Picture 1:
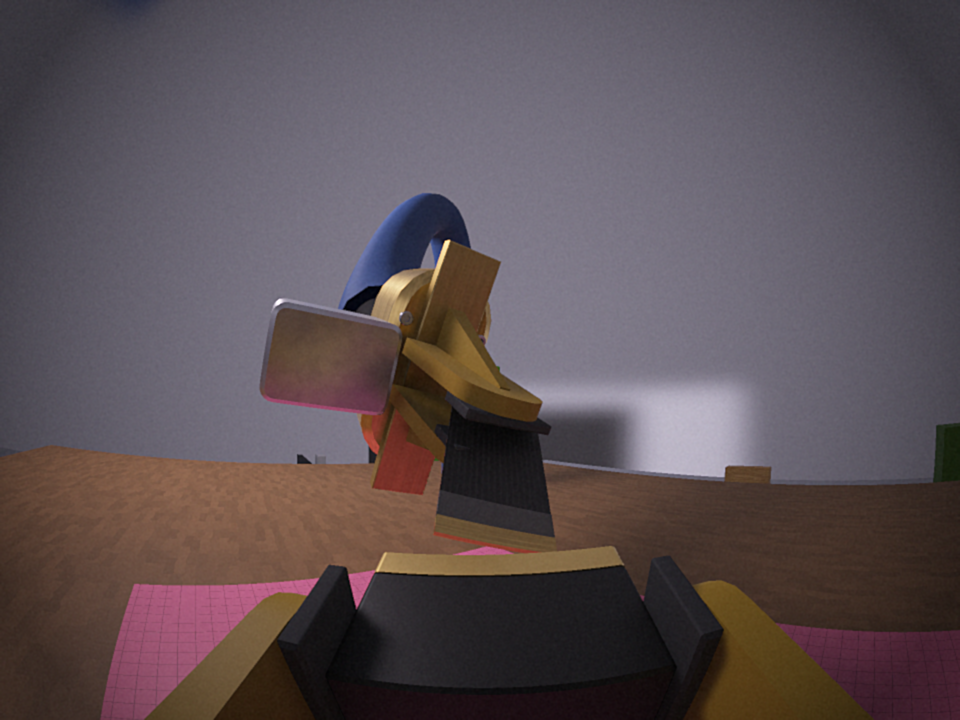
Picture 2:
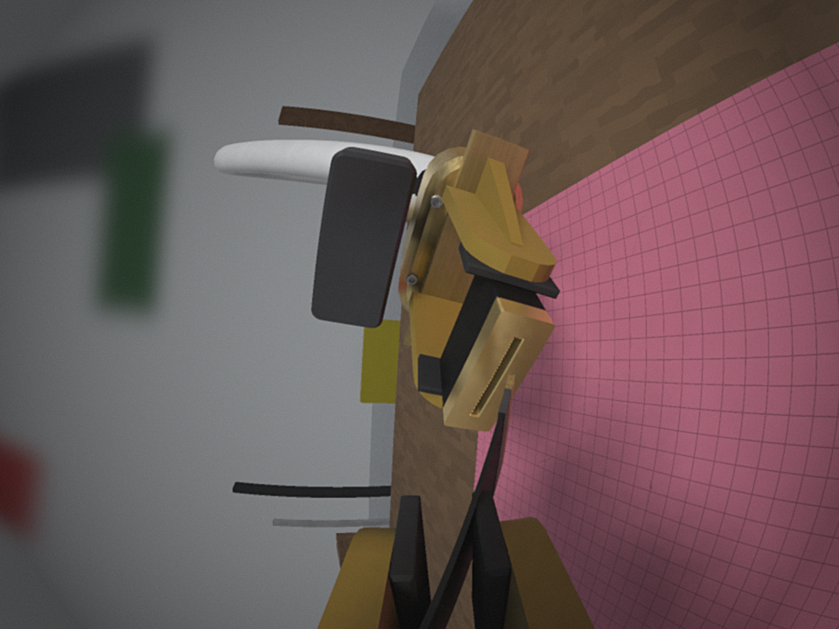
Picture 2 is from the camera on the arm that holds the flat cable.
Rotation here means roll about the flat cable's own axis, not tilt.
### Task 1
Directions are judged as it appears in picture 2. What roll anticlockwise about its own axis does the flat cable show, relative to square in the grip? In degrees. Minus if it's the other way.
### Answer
-1.5
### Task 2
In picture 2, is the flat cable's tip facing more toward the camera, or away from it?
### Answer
away
